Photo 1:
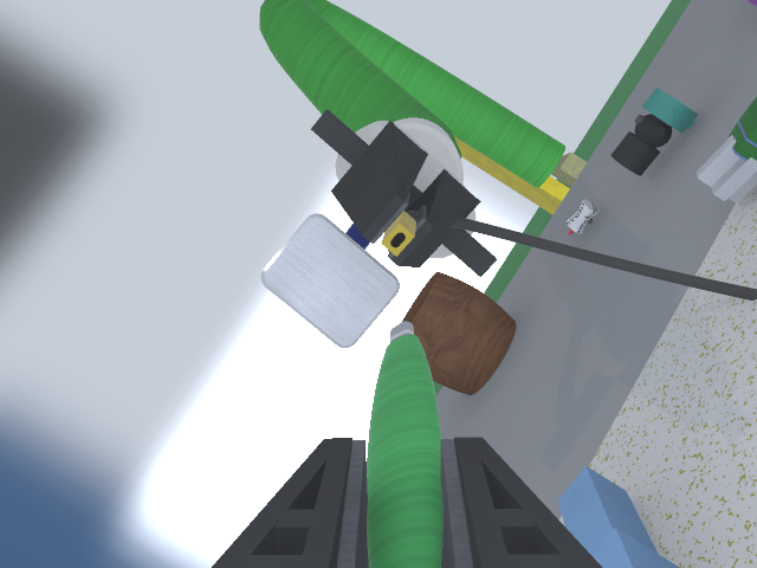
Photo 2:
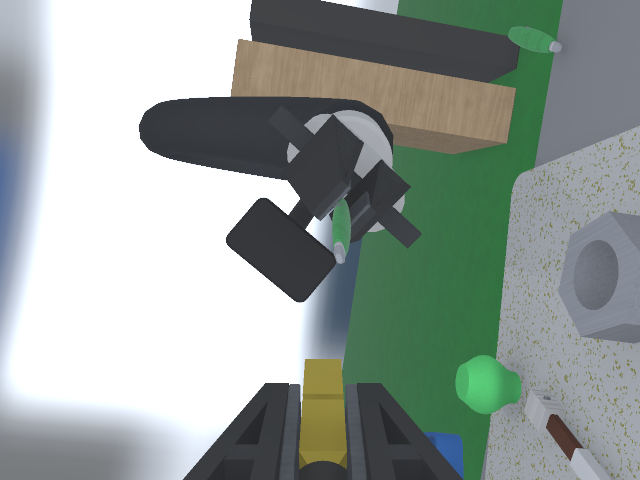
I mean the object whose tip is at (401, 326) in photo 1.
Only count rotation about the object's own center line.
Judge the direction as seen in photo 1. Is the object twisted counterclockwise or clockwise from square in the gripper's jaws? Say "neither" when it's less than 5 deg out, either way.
counterclockwise
